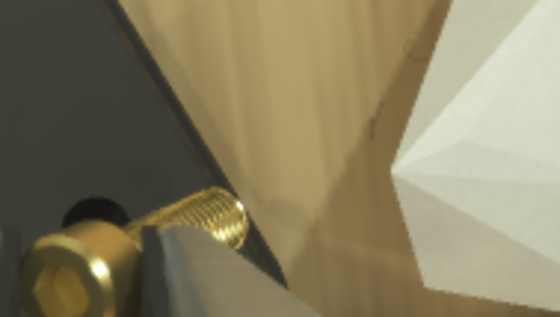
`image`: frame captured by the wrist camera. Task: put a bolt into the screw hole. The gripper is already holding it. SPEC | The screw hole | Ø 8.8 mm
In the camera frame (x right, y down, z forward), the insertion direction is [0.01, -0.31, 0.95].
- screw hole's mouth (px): x=96, y=230
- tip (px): x=220, y=220
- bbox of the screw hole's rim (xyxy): [61, 197, 131, 264]
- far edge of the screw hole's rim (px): x=100, y=263
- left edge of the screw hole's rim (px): x=61, y=234
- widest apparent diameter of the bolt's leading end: 65 px
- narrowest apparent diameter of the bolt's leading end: 54 px
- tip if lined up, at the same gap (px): x=96, y=258
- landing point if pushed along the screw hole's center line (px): x=214, y=193
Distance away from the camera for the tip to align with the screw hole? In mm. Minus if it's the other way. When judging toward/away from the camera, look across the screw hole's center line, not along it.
3.1
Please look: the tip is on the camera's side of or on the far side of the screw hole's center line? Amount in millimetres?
camera's side, 3.1 mm
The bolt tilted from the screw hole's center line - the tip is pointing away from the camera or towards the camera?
away
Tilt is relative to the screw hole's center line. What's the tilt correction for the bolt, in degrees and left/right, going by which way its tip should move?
34° left
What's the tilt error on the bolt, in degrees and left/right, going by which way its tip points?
34° right
